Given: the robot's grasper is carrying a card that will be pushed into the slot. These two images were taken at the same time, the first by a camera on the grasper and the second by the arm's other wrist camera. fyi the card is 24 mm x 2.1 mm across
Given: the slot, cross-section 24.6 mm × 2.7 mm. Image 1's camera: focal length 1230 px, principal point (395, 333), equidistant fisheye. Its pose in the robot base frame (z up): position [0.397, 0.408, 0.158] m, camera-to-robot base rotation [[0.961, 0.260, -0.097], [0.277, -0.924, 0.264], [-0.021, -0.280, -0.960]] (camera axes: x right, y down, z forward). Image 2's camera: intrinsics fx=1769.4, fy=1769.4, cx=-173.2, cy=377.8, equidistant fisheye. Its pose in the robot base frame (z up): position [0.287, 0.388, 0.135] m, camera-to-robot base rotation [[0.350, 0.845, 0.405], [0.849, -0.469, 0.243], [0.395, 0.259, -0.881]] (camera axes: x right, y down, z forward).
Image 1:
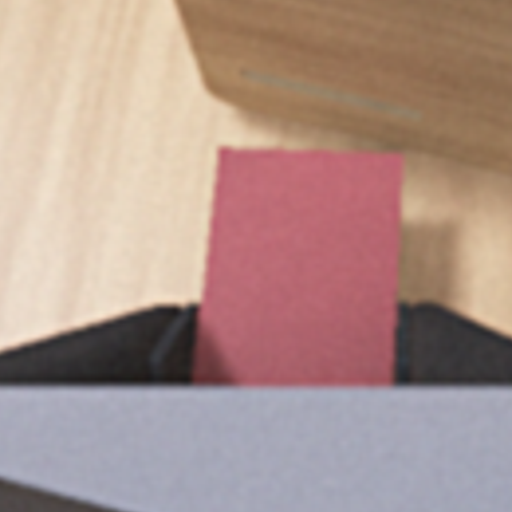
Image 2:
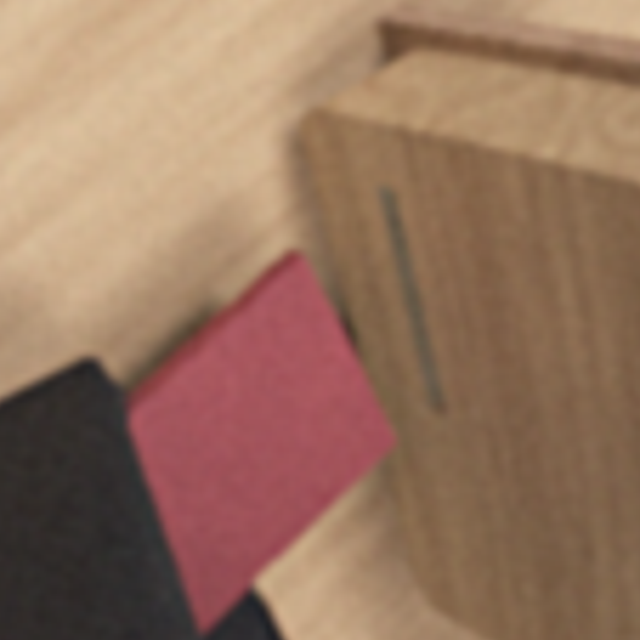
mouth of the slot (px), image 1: (330, 94)
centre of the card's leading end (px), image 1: (311, 152)
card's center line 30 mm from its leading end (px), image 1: (292, 378)
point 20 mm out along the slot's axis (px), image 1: (283, 231)
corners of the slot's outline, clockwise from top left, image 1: (241, 69), (420, 111), (420, 121), (244, 78)
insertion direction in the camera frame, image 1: [0.28, -0.92, 0.26]
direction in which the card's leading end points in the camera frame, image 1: [0.05, -0.96, 0.29]
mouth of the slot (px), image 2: (413, 302)
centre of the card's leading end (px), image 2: (346, 346)
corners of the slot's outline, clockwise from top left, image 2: (375, 184), (394, 189), (447, 415), (429, 408)
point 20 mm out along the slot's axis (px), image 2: (253, 403)
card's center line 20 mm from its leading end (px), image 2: (196, 491)
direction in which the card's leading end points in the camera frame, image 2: [0.74, -0.65, 0.15]
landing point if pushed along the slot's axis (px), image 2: (414, 303)
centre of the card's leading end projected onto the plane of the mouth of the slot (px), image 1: (331, 94)
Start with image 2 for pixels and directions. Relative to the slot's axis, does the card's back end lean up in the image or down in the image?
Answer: down
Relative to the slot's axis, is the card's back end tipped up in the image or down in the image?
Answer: down
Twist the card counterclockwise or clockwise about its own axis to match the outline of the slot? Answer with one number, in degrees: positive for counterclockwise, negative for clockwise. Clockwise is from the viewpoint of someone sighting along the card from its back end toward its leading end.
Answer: 1.5
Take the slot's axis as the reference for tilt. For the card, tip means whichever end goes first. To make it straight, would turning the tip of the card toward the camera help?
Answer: No
